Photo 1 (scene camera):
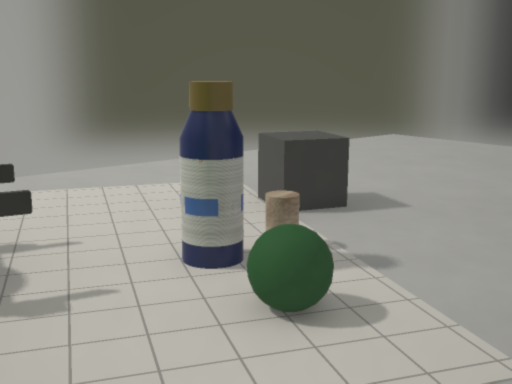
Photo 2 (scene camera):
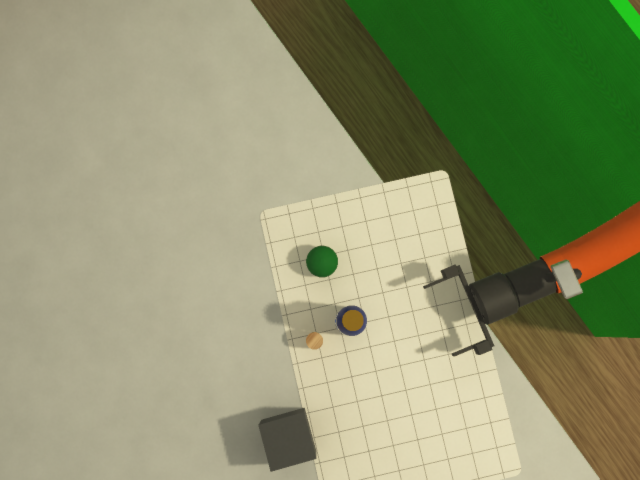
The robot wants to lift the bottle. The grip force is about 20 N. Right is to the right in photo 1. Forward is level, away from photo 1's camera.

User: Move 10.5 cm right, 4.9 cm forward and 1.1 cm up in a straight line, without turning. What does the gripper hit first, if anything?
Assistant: The bottle
